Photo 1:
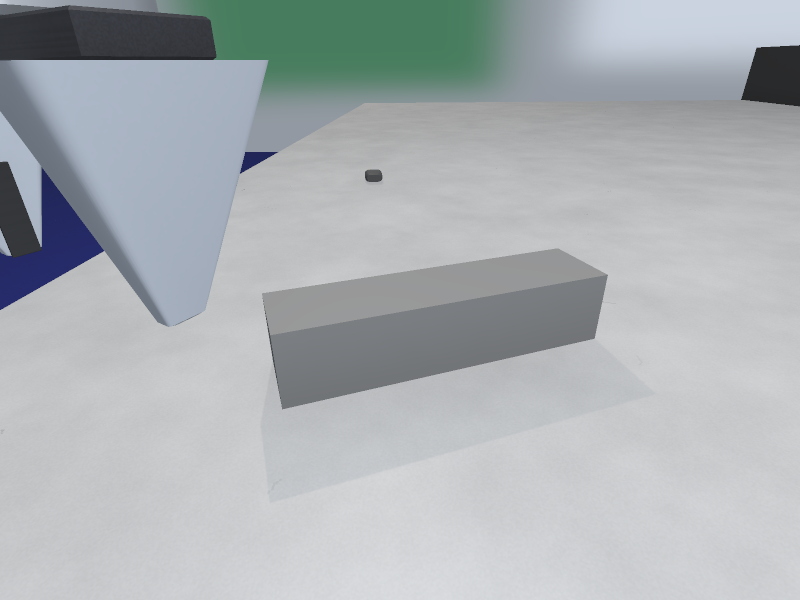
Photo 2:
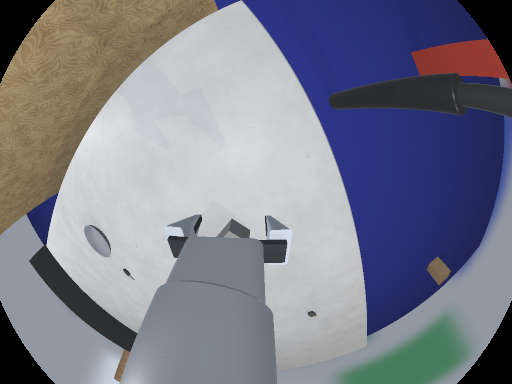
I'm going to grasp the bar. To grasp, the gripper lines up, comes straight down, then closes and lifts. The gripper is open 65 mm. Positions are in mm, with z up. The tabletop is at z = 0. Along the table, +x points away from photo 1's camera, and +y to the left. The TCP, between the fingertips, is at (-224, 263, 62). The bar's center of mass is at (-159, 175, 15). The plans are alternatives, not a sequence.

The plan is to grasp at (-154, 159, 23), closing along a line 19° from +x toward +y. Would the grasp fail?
No.

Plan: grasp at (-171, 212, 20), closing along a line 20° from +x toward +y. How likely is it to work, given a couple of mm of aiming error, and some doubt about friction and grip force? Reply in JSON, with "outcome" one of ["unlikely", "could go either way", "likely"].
{"outcome": "likely"}

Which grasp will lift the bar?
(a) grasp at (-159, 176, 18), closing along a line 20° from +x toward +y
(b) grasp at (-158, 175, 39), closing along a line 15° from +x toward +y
(a)

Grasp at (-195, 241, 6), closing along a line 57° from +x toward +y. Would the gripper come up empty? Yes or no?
Yes

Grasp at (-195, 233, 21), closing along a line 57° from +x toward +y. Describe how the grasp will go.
It slips out as the fingers close.

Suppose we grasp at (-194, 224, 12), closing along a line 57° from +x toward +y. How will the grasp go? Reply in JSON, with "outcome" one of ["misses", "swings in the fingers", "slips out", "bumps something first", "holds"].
{"outcome": "slips out"}

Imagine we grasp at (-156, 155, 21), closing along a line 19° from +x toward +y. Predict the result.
It's held firmly, and lifts cleanly.

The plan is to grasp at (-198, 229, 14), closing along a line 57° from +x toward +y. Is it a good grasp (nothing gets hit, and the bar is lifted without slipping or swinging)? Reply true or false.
false

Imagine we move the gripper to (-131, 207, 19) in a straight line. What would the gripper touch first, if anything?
The bar

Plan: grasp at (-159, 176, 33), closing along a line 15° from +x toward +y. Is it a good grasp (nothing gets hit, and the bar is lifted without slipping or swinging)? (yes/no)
no
